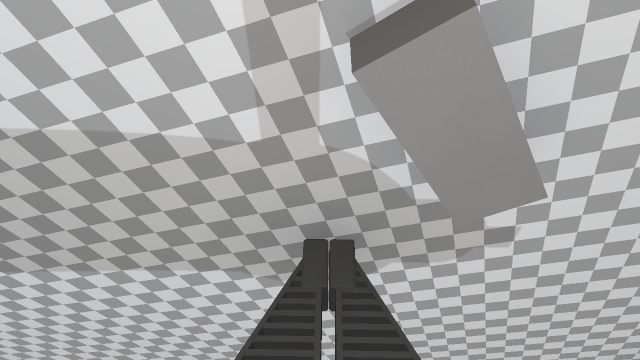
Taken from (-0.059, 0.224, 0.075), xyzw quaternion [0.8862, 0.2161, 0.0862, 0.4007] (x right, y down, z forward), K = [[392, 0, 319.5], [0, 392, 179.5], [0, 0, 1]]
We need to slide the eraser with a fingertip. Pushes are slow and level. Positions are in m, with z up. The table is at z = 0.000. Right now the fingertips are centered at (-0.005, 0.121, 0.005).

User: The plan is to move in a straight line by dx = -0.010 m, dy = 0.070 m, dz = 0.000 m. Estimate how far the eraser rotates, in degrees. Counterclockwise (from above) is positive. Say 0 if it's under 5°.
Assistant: -15

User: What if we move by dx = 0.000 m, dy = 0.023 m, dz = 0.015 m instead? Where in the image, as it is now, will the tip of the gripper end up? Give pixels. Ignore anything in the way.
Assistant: (367, 262)

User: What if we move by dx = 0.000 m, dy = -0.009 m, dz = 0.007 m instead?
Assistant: (316, 281)
